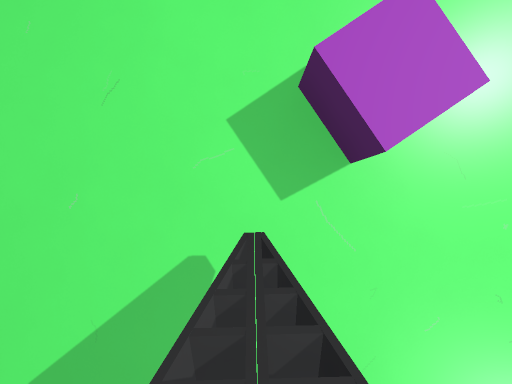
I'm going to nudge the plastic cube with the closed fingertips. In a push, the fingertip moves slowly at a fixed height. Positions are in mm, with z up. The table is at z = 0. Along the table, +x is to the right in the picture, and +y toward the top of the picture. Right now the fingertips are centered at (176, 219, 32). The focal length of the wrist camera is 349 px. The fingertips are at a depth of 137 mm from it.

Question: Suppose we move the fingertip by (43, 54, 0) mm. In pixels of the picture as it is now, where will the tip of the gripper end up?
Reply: (362, 106)

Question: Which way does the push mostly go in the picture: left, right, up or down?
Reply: up

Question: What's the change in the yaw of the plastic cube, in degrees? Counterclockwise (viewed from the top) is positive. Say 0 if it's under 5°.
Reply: 0

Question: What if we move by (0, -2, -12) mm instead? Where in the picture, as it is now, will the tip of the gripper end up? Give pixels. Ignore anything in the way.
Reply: (254, 244)

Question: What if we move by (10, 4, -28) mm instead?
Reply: (275, 226)
